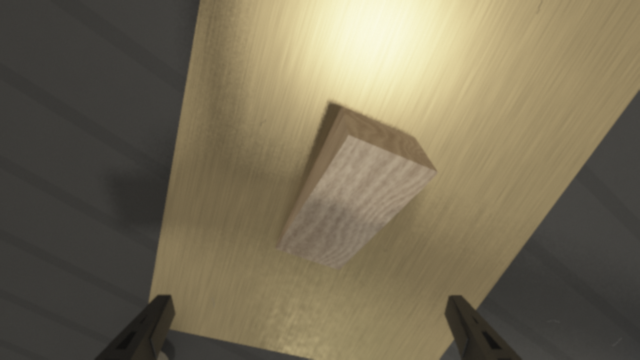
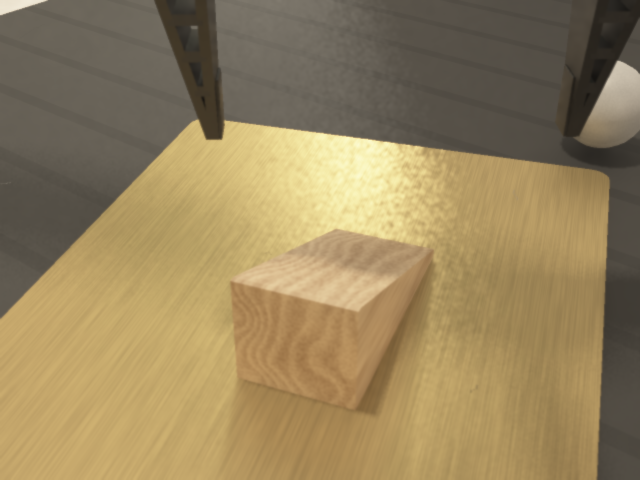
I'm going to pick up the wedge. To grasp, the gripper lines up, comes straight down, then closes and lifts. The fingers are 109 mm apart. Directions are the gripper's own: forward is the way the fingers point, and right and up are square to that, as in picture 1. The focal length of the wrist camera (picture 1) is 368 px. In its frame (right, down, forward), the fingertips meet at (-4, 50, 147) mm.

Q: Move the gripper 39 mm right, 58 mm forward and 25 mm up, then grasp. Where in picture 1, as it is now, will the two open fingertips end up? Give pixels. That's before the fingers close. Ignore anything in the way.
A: (281, 179) and (494, 181)

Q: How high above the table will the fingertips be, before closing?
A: 5 mm

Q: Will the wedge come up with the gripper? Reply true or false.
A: true
